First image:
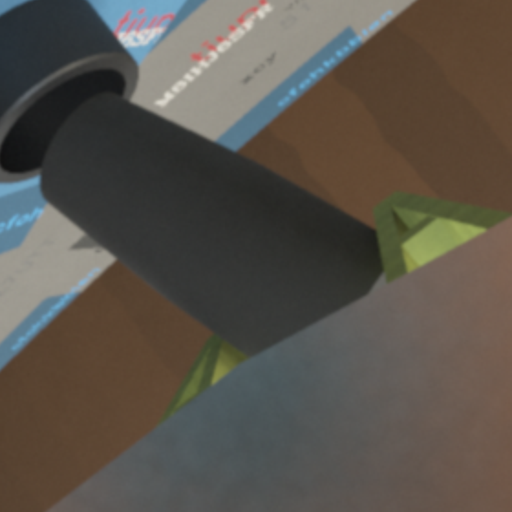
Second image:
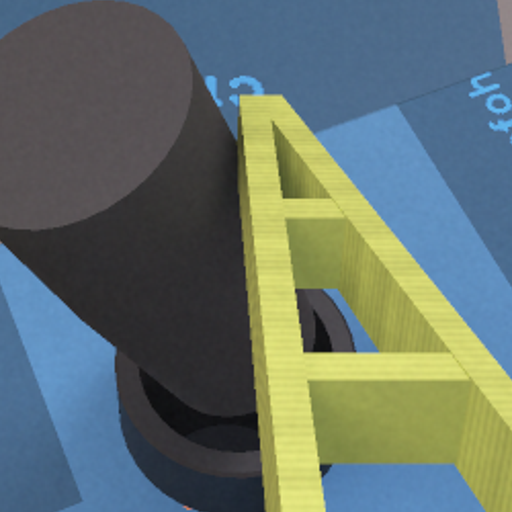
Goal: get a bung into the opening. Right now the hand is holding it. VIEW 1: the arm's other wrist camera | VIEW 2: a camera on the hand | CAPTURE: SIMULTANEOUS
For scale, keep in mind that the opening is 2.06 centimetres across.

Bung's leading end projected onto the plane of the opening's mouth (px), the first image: [63, 122]
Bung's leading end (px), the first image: [83, 149]
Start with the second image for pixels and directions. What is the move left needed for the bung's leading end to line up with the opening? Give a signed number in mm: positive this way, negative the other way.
-0.1
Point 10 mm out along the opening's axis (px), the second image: [238, 314]
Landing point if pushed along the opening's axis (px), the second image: [234, 359]
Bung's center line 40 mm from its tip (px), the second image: [77, 127]
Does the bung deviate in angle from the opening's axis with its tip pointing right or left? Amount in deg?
Right, 20°
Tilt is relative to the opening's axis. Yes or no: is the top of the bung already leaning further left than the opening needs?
yes
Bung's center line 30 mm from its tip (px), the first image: [270, 268]
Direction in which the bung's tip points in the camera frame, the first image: [-0.84, -0.53, 0.14]
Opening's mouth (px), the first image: [62, 122]
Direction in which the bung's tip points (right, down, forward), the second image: [0.34, 0.55, 0.76]
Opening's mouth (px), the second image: [235, 358]
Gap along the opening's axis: 5.0 mm
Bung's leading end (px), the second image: [235, 338]
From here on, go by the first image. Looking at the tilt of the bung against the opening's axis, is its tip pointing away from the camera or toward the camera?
Away
